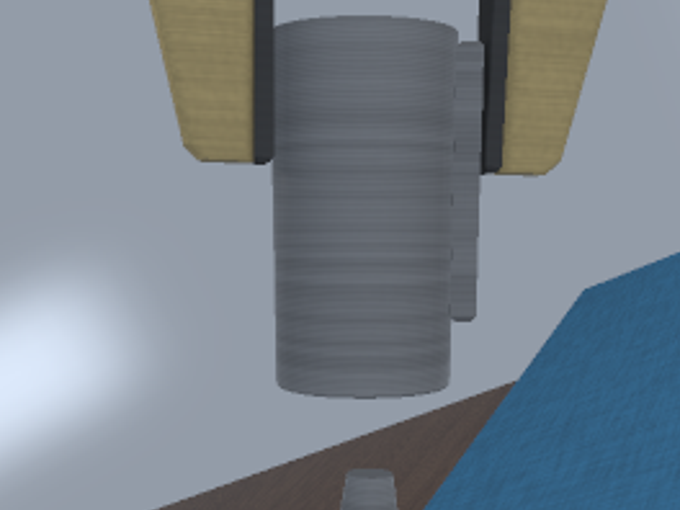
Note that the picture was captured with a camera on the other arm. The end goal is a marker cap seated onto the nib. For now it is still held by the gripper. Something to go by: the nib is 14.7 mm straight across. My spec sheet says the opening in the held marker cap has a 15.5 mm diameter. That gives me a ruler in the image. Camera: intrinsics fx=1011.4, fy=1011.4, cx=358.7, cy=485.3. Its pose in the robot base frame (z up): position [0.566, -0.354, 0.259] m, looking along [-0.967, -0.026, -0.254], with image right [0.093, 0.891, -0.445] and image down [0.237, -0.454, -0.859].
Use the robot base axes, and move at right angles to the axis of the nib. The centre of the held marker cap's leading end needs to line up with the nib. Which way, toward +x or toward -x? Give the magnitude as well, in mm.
+x, 7.8 mm

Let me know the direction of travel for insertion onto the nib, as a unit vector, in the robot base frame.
[0.00, -0.46, -0.89]

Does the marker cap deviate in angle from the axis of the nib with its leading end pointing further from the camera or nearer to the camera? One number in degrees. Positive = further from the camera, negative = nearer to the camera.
1

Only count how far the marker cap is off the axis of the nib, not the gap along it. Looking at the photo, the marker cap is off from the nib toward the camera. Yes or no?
No

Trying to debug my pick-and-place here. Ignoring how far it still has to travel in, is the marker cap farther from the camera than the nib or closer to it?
Farther

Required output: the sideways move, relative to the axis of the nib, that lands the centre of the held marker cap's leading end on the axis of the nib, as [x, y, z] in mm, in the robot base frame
[7.8, 0.0, 0.0]

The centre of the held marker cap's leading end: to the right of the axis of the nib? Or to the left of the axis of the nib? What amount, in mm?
Left, 0.9 mm

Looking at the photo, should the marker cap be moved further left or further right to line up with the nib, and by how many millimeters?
Further right, 0.9 mm
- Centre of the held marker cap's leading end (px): [363, 384]
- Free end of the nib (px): [369, 473]
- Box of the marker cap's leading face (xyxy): [276, 372, 449, 399]
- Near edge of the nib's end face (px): [369, 478]
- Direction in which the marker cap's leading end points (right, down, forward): [0.00, 0.97, 0.25]

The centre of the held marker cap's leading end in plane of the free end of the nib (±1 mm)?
No
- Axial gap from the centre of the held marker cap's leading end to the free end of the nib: 7.4 mm
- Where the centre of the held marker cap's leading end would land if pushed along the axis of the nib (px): [361, 456]
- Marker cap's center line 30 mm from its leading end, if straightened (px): [369, 68]
